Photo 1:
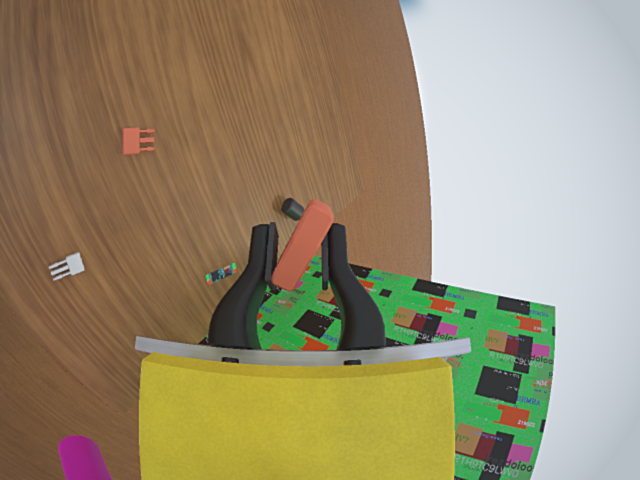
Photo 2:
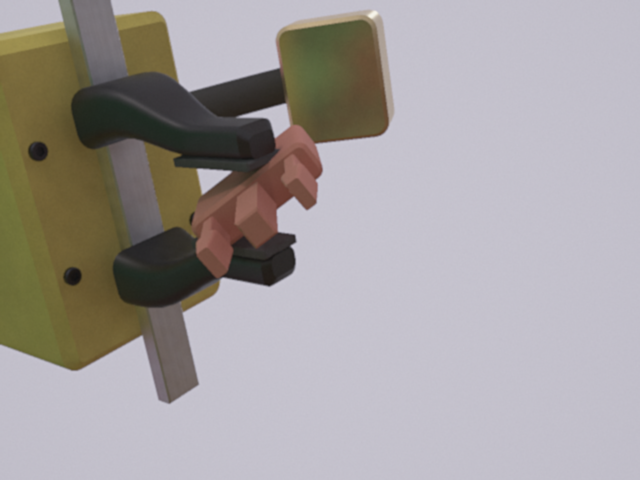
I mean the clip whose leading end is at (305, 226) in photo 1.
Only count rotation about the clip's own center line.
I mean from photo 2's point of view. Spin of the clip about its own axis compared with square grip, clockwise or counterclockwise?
counterclockwise
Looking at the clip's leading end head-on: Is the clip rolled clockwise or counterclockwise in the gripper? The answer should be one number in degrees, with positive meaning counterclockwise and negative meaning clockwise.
29
